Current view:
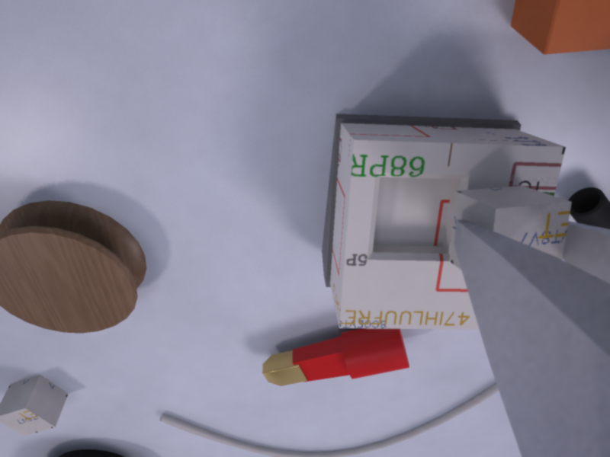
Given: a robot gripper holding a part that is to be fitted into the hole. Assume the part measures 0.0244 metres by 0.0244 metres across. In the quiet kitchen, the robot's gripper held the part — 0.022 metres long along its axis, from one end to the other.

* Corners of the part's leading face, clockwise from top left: x=454, y=190, x=521, y=185, x=513, y=254, x=449, y=261

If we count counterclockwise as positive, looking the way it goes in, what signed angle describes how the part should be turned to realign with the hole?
-3°
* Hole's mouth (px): x=417, y=218

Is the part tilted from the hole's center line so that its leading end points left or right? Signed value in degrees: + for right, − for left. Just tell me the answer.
-10

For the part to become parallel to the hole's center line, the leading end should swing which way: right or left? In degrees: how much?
Right, 10°
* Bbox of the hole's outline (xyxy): [373, 178, 462, 256]

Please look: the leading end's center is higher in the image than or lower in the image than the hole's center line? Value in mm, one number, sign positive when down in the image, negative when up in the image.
1.1

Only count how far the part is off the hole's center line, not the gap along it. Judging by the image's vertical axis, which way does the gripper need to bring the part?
Up

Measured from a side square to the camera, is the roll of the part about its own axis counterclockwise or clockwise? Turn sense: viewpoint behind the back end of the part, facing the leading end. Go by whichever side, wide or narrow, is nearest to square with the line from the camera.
Counterclockwise
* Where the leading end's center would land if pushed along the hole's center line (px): x=481, y=220

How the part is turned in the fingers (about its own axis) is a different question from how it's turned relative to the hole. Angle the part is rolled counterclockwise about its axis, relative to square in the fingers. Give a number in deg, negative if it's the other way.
1
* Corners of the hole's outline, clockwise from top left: x=381, y=178, x=462, y=180, x=450, y=256, x=373, y=254
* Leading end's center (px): x=485, y=223

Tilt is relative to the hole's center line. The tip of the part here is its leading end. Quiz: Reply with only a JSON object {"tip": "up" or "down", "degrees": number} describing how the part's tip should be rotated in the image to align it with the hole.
{"tip": "up", "degrees": 3}

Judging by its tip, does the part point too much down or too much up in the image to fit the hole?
down
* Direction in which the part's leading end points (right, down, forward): [-0.21, -0.29, 0.93]
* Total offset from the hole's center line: 22.4 mm
